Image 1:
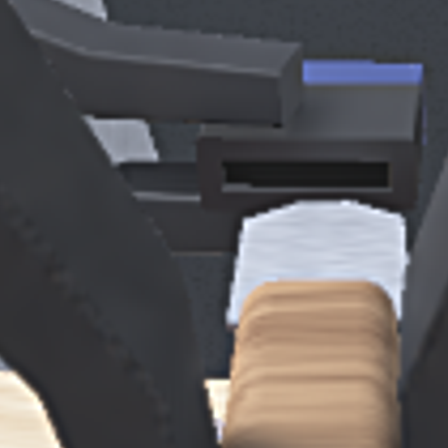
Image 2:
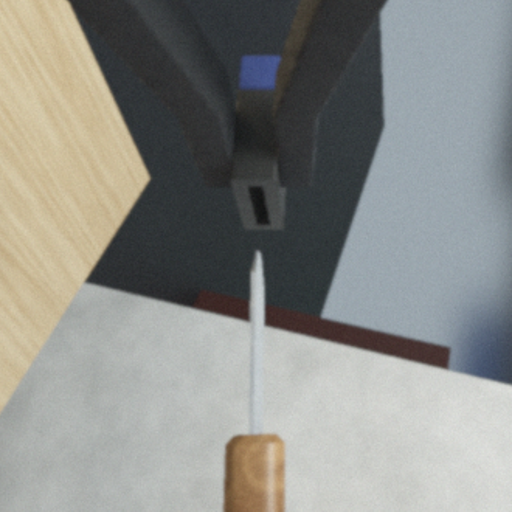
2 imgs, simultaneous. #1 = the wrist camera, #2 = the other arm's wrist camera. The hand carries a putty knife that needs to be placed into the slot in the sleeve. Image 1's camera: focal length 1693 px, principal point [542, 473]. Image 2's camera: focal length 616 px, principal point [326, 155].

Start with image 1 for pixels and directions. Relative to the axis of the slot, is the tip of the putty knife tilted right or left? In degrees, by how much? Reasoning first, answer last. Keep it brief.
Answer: Tip at [325, 203]
50 mm back along its center line: [318, 342]
If it were straight, that would be at [288, 355]
The difference has a component of 26.4 px right
At about 8.43 px/mm, that's 26.4 / 8.43 = 3.1 mm
Its rear end leans asin(3.1 / 50) = 4° that way, so its tip points left
So: Left, 4°
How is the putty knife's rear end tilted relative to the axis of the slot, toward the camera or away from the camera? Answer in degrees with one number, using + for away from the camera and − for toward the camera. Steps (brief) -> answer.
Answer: If it were straight, the putty knife would be seen about 22° from end-on
It's seen about 19° from end-on
Its rear end leans 22 - 19 = 3° toward the camera, so its tip points away from the camera
So: -3
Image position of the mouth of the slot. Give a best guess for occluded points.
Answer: [306, 175]
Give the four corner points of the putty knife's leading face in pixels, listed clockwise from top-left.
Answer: [300, 202], [349, 201], [349, 205], [300, 205]
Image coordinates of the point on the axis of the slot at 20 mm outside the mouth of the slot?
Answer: [293, 224]
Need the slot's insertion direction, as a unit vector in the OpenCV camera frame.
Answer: [-0.02, -0.50, 0.86]
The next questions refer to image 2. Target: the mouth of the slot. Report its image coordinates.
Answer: [259, 207]
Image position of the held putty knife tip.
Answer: [258, 253]
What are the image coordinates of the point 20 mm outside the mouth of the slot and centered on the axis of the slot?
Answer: [255, 277]
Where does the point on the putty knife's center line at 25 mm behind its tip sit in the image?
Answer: [257, 349]
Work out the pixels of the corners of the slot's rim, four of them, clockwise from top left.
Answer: [246, 186], [262, 186], [270, 225], [256, 225]
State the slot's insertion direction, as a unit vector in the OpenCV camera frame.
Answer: [0.00, -0.87, 0.49]
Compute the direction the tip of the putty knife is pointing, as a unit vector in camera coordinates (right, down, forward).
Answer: [-0.03, -0.91, 0.42]
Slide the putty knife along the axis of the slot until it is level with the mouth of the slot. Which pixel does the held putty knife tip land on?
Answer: [260, 212]
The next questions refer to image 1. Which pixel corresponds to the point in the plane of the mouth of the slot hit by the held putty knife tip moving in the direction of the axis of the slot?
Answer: [332, 175]
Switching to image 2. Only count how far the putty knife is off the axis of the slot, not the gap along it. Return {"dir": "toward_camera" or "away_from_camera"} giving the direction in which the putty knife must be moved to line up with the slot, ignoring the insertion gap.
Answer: {"dir": "toward_camera"}
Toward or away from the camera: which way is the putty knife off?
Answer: Away from the camera
